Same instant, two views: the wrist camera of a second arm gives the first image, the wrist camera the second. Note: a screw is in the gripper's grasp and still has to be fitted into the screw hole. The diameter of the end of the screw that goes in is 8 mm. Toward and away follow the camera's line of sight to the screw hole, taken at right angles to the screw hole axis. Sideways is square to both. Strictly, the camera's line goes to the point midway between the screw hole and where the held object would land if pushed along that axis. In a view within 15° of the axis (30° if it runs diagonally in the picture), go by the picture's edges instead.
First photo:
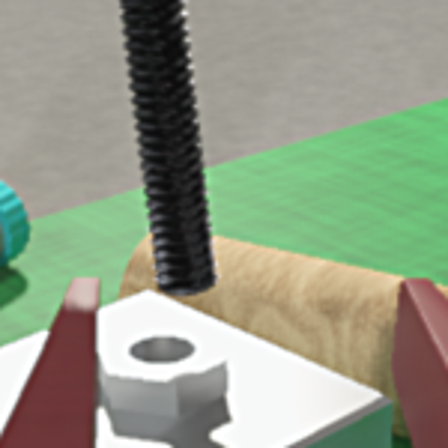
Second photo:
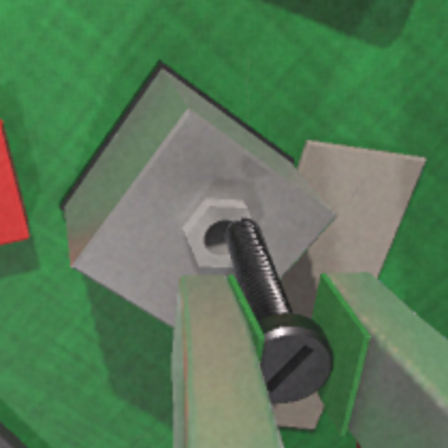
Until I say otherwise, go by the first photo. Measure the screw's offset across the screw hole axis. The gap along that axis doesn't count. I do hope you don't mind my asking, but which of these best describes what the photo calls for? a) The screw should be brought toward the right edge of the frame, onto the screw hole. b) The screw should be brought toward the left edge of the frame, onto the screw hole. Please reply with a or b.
b

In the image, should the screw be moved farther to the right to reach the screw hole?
No

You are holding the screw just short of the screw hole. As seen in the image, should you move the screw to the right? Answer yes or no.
No

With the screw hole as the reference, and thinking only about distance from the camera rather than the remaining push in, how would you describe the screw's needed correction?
Closer to the camera

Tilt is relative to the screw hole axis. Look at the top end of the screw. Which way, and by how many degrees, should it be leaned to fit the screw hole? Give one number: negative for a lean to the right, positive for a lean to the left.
-5°

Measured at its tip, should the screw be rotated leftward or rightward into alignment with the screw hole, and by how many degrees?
Leftward, 5°
